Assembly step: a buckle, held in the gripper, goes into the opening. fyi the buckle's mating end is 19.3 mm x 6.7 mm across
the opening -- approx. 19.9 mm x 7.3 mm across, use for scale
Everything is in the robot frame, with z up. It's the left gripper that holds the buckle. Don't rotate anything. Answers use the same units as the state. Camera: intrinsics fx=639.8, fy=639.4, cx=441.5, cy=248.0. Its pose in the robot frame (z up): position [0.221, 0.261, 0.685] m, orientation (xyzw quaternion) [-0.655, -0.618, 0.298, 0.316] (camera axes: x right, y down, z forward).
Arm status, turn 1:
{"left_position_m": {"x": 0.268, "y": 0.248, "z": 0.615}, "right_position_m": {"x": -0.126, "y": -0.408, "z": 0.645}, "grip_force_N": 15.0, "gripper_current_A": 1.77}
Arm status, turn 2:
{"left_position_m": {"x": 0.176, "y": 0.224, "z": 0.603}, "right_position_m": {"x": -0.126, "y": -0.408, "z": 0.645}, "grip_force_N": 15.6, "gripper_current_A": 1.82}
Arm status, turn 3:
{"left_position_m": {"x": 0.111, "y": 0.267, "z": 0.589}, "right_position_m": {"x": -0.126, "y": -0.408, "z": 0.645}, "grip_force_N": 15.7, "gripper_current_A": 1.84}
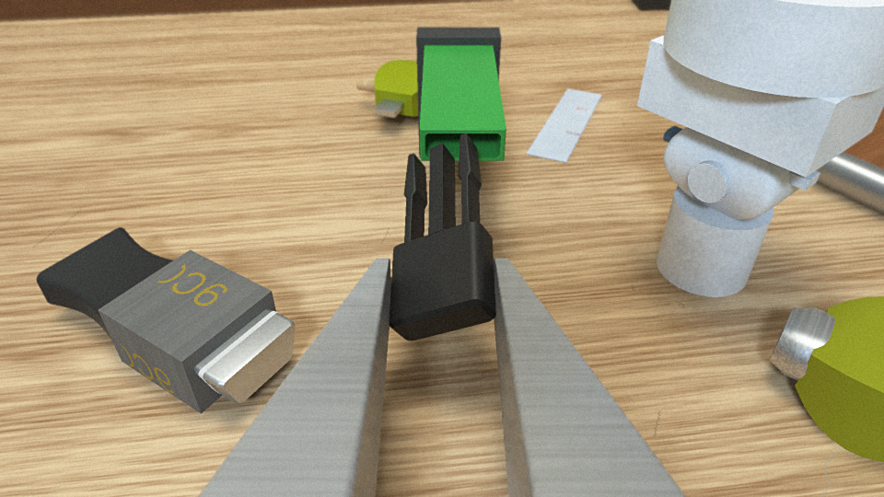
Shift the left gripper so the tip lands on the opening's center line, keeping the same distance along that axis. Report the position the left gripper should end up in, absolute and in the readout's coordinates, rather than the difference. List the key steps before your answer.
Now at {"x": 0.111, "y": 0.267, "z": 0.589}
Move by {"x": 0.000, "y": 0.005, "z": 0.001}
x: 0.111 + 0.000 = 0.111
y: 0.267 + 0.005 = 0.272
z: 0.589 + 0.001 = 0.590
So: {"x": 0.111, "y": 0.272, "z": 0.590}
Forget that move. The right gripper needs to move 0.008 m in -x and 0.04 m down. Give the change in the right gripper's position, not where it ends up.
{"x": -0.008, "y": 0.000, "z": -0.040}
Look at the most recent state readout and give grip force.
15.7 N
